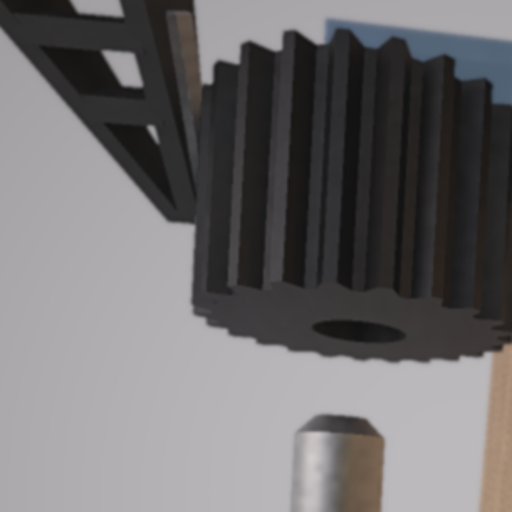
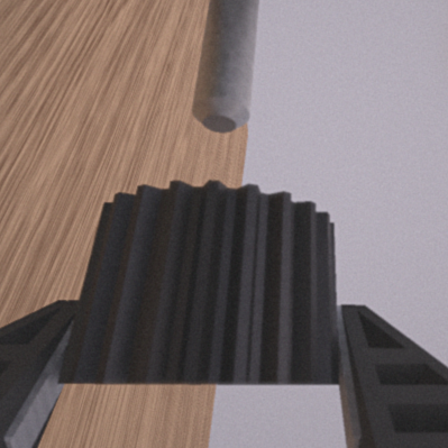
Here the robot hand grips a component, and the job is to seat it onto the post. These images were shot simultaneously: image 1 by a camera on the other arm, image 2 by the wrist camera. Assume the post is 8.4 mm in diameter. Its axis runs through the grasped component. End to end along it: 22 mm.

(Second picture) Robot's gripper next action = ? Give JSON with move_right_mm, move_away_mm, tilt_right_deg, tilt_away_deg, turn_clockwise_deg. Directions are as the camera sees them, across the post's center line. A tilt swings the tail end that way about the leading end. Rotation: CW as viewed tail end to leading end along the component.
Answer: {"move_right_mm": -2.1, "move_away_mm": -12.8, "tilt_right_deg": 0, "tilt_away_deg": 0, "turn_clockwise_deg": 0}

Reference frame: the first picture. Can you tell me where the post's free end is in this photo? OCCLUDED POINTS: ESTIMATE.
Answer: (341, 417)

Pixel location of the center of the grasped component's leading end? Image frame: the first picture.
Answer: (359, 332)

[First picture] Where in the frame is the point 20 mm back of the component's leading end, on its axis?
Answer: (368, 157)

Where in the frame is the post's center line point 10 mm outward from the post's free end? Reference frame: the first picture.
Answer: (346, 310)

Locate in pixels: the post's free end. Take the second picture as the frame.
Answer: (219, 124)

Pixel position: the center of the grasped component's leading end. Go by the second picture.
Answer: (222, 226)

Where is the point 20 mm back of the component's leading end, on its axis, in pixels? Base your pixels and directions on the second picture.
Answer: (207, 368)

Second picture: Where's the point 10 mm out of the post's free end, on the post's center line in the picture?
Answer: (211, 187)

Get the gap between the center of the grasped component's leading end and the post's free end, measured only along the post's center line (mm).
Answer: 11 mm

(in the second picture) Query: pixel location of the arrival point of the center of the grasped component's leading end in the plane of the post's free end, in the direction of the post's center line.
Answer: (229, 164)

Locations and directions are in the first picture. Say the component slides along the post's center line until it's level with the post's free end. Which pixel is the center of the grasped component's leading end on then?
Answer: (354, 428)
